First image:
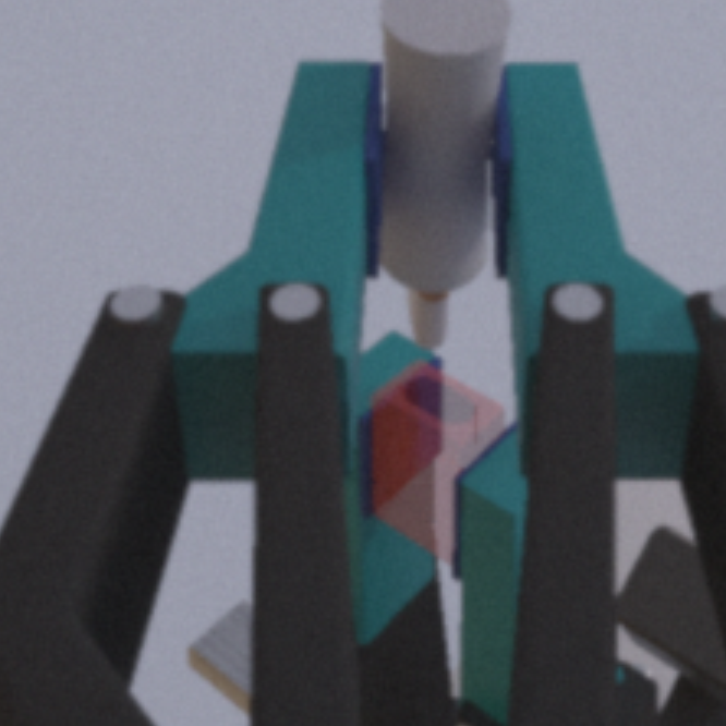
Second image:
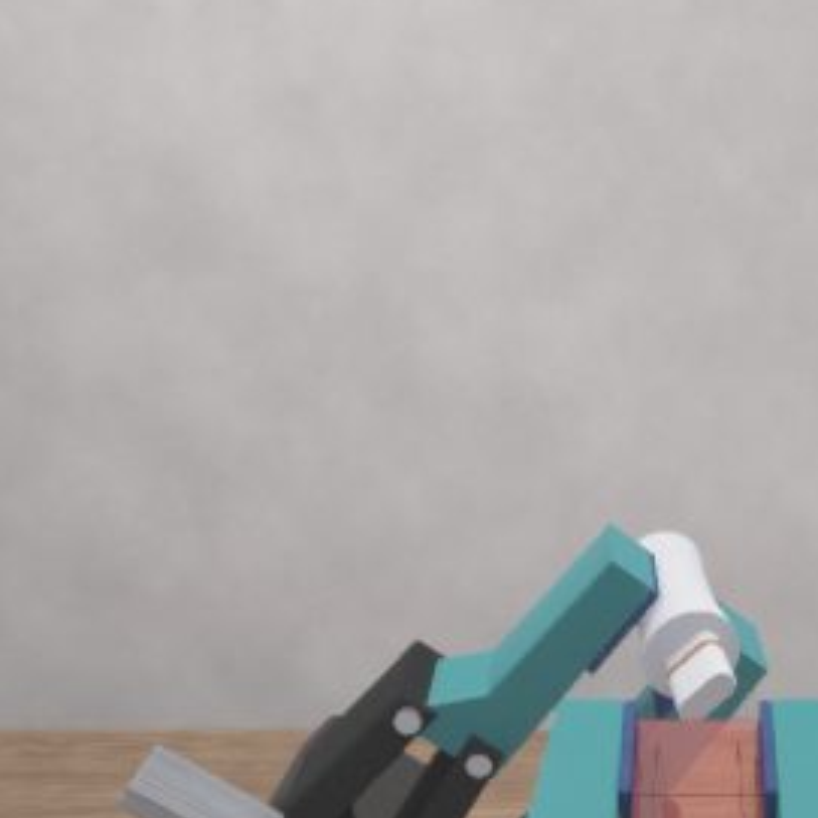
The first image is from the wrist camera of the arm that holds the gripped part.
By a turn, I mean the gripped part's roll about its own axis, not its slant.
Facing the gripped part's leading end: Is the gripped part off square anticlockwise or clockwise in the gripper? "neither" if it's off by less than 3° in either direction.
clockwise

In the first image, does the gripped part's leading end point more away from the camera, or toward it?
away

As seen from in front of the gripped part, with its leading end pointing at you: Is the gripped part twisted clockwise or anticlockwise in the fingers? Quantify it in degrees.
clockwise, 10°

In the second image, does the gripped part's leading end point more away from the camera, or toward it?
toward

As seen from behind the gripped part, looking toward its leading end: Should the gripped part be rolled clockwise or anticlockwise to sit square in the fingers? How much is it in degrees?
clockwise, 10°
